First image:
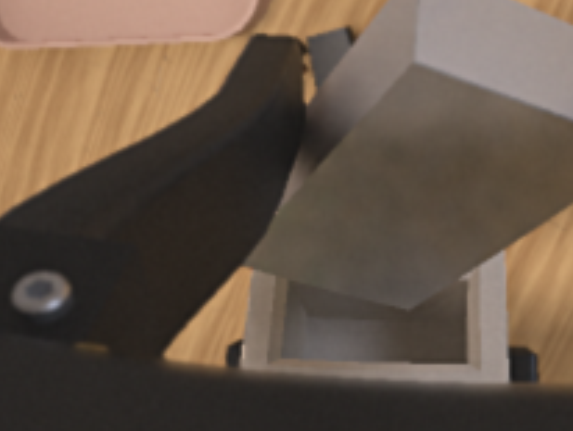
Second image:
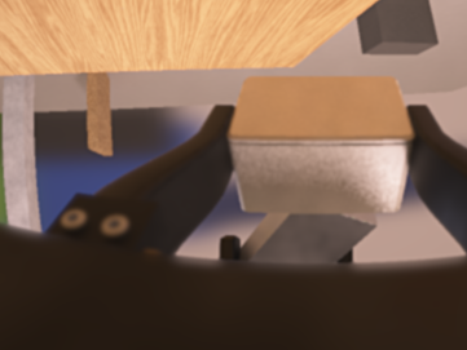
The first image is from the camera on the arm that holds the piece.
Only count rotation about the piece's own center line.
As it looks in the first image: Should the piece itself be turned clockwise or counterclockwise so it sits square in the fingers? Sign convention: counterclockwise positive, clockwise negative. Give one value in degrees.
-0.2

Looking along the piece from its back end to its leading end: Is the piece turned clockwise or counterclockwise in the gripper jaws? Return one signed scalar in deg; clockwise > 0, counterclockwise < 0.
-0.2

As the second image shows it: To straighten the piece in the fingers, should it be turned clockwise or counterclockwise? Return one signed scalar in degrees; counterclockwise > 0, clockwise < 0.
0.2

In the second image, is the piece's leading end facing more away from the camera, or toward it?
Toward
